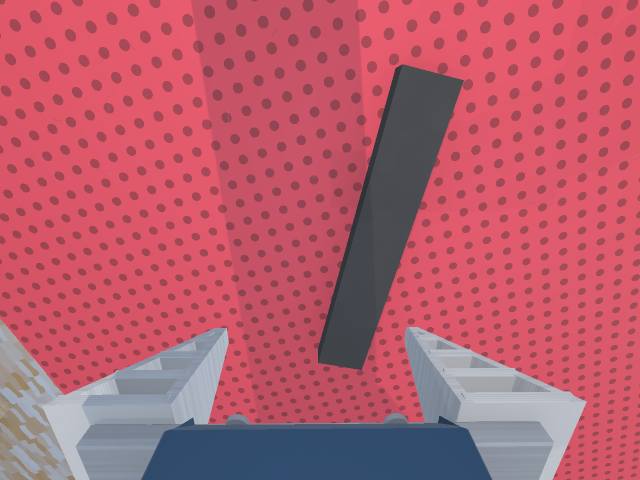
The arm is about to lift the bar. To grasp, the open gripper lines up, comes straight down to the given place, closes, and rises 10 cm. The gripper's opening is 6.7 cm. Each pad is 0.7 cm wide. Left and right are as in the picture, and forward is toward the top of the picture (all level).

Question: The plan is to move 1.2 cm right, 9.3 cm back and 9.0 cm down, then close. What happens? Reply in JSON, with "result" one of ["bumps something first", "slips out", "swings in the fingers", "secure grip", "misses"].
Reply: {"result": "secure grip"}

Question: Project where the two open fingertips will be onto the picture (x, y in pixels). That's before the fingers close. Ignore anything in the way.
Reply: [288, 357] and [377, 356]

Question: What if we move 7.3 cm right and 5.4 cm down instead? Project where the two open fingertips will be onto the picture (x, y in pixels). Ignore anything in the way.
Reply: [389, 268] and [512, 267]

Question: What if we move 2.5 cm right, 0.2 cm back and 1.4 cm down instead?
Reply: [296, 317] and [455, 316]

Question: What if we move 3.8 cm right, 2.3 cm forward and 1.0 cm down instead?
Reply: [327, 268] and [502, 268]

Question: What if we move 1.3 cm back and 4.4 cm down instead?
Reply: [252, 300] and [380, 299]
